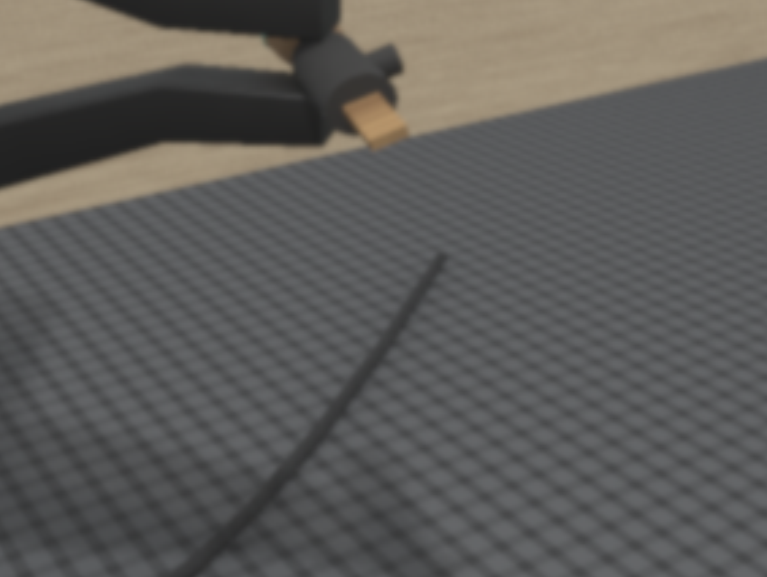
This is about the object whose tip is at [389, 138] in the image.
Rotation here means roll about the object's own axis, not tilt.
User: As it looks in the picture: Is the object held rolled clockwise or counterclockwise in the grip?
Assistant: Counterclockwise
